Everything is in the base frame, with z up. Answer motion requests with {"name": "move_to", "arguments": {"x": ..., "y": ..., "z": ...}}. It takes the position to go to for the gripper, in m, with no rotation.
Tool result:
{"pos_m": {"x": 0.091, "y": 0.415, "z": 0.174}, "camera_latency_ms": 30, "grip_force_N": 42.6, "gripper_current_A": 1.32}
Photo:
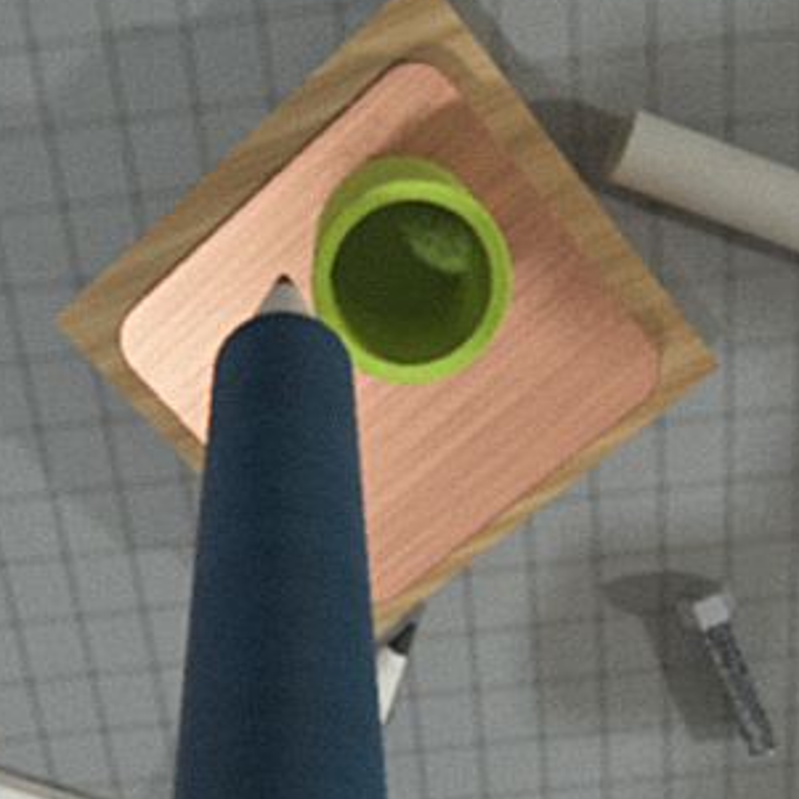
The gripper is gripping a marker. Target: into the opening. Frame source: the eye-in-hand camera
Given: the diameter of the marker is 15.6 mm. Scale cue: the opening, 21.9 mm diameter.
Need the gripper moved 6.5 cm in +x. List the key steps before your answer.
Now at {"x": 0.091, "y": 0.415, "z": 0.174}
Move by {"x": 0.065, "y": 0.000, "z": 0.000}
x: 0.091 + 0.065 = 0.156
y: 0.415 + 0.000 = 0.415
z: 0.174 + 0.000 = 0.174
=> {"name": "move_to", "arguments": {"x": 0.156, "y": 0.415, "z": 0.174}}
